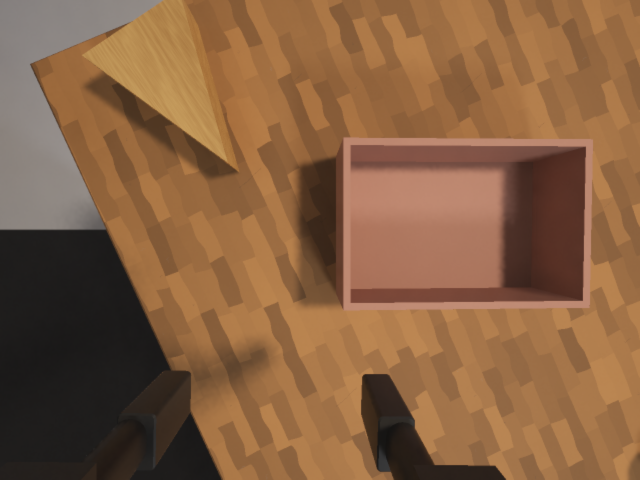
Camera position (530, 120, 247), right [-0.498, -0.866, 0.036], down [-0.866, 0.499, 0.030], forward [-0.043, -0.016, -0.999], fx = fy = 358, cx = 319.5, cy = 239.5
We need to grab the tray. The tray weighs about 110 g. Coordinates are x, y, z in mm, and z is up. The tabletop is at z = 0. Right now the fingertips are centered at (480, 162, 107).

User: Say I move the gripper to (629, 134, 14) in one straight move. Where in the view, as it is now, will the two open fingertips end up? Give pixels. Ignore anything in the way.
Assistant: (156, 104) and (262, 109)

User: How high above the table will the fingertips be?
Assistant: 14 mm

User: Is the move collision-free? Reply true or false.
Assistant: false

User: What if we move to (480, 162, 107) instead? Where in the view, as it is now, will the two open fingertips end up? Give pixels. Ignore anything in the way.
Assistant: (192, 391) and (362, 394)

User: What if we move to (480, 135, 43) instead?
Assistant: (269, 316) and (386, 319)

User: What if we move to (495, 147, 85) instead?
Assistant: (220, 324) and (367, 327)

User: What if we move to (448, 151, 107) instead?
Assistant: (257, 447) and (424, 448)
